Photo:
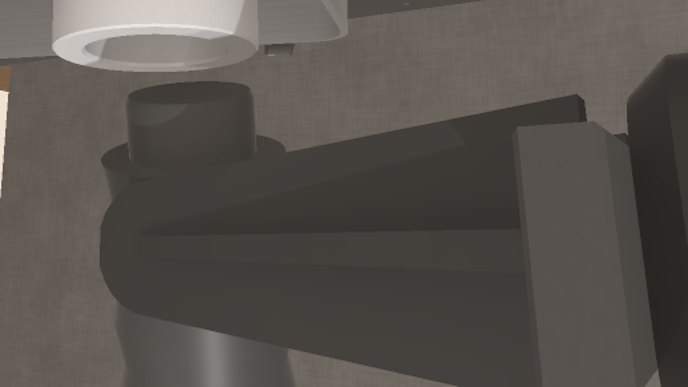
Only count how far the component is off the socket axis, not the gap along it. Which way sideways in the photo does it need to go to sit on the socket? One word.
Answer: left

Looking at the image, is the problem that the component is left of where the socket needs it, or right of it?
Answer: It's right of it.

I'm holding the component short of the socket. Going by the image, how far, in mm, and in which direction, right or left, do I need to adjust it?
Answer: 5.6 mm, left

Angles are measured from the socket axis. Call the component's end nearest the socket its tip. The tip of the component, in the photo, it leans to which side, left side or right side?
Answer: left

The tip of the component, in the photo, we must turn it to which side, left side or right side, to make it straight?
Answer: right

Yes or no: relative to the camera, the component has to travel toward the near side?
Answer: No

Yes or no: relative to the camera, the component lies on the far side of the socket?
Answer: No

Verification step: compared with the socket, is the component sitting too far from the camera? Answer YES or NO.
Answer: NO

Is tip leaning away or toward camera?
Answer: toward

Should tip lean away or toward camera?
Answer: away
